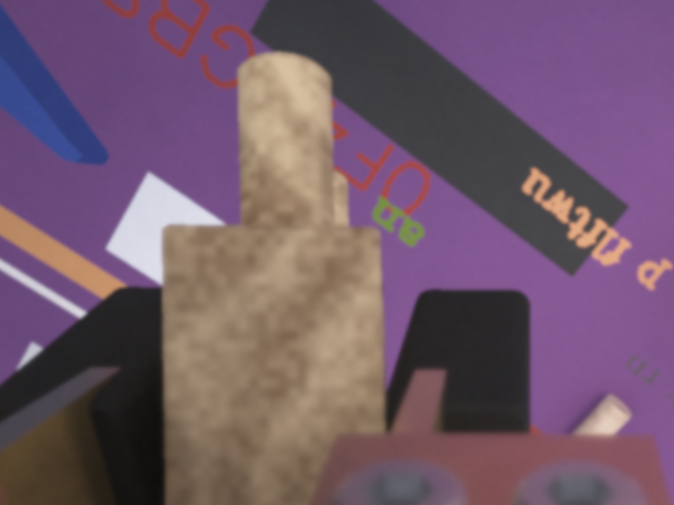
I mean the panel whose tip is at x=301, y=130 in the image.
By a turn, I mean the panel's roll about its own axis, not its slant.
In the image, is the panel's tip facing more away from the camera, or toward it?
Away
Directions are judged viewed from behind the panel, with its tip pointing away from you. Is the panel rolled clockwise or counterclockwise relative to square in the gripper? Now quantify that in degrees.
Clockwise, 9°
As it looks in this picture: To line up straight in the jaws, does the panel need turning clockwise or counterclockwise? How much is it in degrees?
Counterclockwise, 9°
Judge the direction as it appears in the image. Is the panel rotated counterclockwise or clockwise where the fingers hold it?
Clockwise
